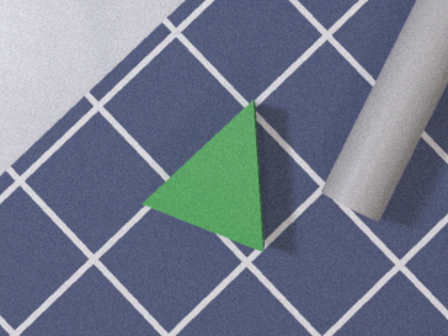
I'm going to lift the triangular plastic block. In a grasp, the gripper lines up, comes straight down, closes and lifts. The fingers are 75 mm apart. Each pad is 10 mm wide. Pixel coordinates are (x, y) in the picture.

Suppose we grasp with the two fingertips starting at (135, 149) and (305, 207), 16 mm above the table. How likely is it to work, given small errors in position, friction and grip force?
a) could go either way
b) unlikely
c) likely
a
